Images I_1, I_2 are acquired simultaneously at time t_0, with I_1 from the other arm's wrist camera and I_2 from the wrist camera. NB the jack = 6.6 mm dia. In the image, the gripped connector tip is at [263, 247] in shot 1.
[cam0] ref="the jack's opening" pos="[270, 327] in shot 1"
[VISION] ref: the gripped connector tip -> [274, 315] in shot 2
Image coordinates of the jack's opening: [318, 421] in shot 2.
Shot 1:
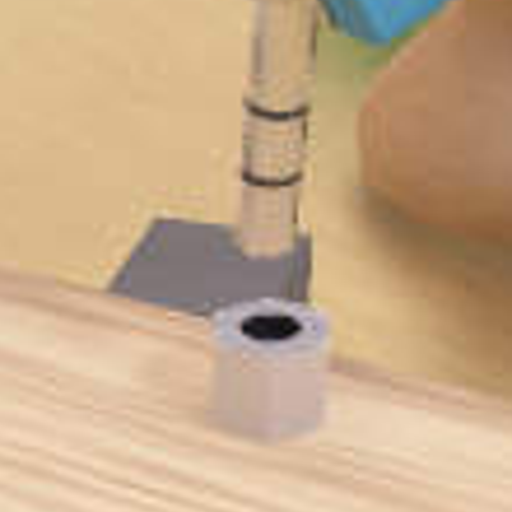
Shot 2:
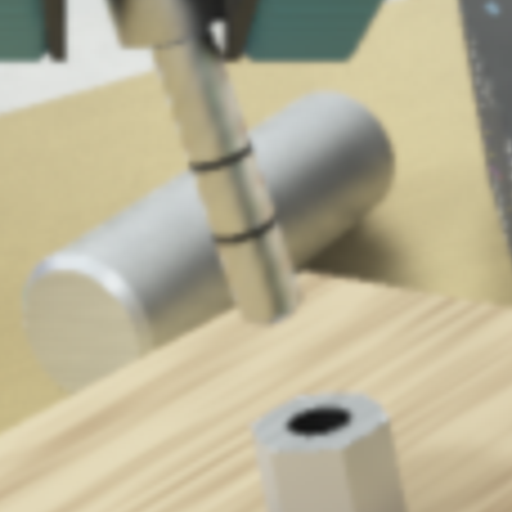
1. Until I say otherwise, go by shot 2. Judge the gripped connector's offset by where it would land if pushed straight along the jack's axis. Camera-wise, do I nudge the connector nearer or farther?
nearer
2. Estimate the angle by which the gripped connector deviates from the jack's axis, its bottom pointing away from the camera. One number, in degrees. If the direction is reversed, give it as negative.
1
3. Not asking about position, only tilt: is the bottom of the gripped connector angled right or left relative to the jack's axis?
right
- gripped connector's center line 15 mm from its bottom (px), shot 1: [275, 118]
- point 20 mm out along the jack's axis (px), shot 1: [276, 151]
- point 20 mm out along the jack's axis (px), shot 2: [280, 225]
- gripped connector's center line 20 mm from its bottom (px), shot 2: [210, 124]
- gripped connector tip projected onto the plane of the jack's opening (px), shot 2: [294, 417]
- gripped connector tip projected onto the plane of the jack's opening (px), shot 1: [260, 339]
